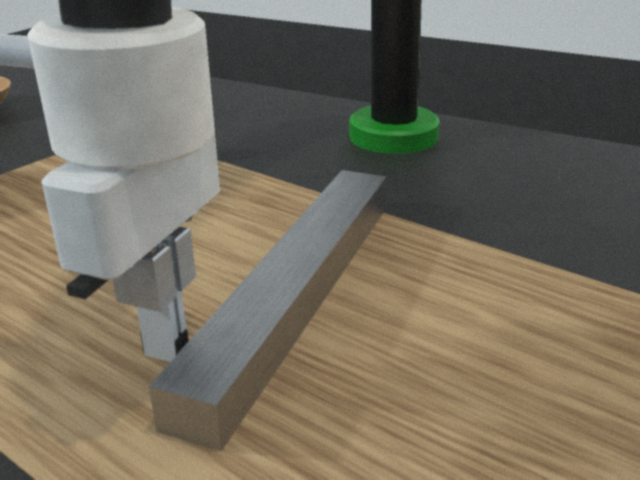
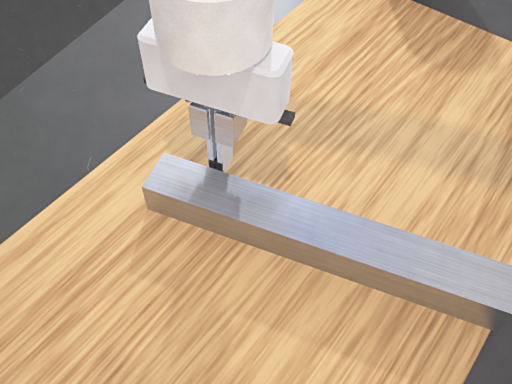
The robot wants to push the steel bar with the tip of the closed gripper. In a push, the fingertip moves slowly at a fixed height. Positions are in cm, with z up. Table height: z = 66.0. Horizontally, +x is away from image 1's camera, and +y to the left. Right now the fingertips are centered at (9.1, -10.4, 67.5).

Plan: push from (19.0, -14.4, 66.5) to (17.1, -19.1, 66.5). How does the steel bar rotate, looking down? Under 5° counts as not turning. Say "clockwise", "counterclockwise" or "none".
clockwise
